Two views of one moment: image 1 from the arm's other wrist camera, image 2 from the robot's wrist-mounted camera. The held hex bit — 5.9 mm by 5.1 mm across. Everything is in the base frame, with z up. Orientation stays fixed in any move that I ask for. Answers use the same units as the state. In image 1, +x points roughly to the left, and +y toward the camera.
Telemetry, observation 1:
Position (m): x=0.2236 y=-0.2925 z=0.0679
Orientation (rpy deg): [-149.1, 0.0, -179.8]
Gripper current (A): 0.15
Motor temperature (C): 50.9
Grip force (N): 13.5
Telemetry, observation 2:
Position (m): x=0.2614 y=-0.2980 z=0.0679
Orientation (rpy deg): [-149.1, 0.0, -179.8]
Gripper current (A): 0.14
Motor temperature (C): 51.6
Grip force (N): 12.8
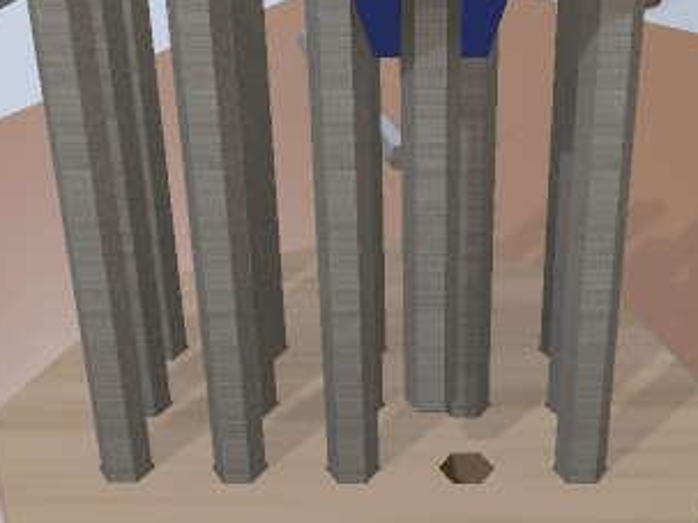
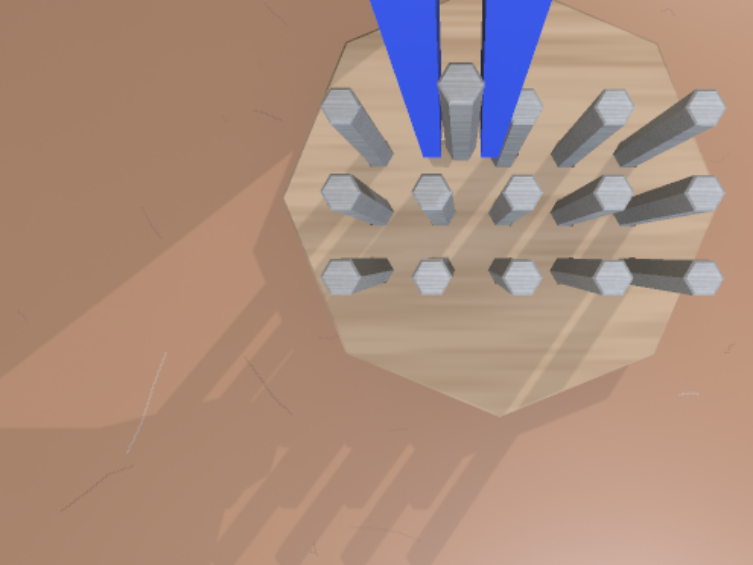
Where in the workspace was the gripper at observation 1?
x=0.2236 y=-0.2925 z=0.0679

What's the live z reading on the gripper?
0.0679

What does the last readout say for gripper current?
0.14 A

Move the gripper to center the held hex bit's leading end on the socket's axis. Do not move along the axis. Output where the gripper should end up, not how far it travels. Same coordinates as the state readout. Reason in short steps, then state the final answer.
Now at x=0.2614 y=-0.2980 z=0.0679
Move by x=-0.0041 y=0.0000 z=0.0000
x: 0.2614 - 0.0041 = 0.2573
y: -0.2980 + 0.0000 = -0.2980
z: 0.0679 + 0.0000 = 0.0679
So: x=0.2573 y=-0.2980 z=0.0679
